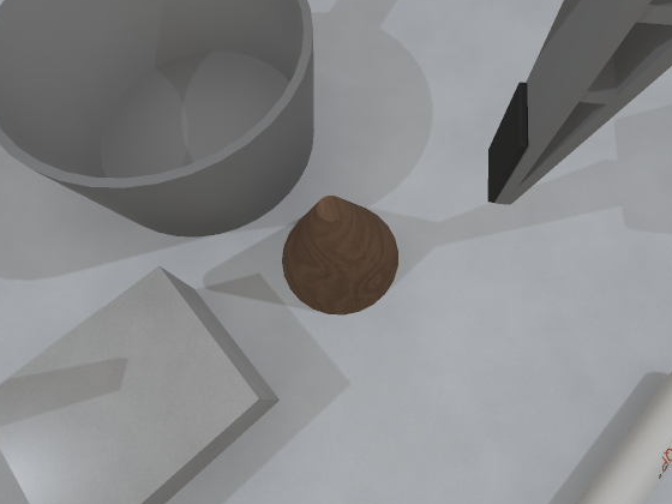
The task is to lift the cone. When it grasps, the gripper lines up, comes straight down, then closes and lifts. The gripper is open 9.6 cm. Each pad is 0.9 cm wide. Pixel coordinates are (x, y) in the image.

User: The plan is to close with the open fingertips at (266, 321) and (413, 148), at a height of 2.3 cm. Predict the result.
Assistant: It's held firmly, and lifts cleanly.
